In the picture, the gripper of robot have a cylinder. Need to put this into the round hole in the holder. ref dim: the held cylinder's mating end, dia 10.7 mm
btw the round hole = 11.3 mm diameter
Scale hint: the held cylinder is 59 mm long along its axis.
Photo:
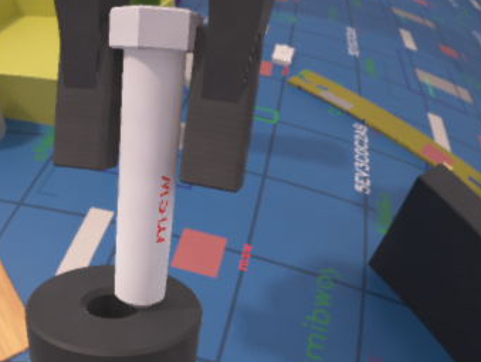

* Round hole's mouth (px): (112, 301)
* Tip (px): (139, 298)
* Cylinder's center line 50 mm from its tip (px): (155, 56)
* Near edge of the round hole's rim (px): (111, 315)
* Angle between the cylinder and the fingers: 8°

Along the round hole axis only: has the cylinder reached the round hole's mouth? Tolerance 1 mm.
Yes
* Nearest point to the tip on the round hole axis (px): (112, 300)
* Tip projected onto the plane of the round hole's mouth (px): (139, 299)

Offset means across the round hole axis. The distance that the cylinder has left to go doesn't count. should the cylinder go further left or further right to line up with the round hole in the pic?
further left

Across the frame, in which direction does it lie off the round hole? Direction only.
right

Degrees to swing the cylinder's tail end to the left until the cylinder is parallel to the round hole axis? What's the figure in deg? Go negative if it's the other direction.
1

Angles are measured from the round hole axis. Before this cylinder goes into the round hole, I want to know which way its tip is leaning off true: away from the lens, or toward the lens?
Away from the lens
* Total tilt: 2°
